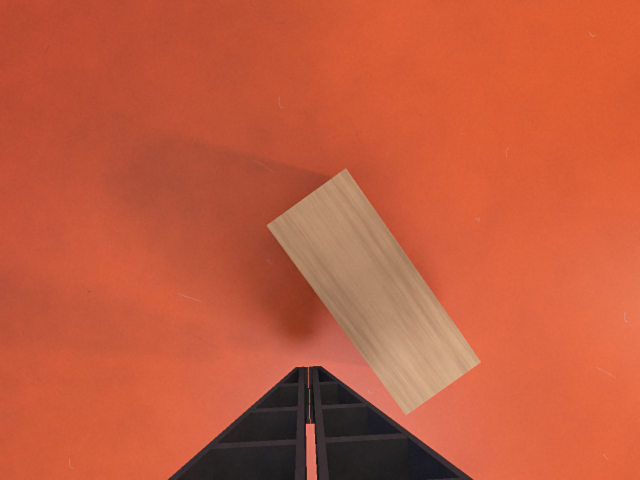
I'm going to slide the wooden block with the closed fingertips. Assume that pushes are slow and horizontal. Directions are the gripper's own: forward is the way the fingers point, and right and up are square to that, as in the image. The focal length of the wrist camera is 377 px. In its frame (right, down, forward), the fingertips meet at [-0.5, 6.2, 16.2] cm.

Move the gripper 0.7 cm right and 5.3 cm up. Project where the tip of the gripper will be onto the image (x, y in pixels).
[321, 262]

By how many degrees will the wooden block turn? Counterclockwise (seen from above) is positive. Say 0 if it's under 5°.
-22

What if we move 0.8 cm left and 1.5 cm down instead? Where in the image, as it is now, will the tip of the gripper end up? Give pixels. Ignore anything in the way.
[291, 419]
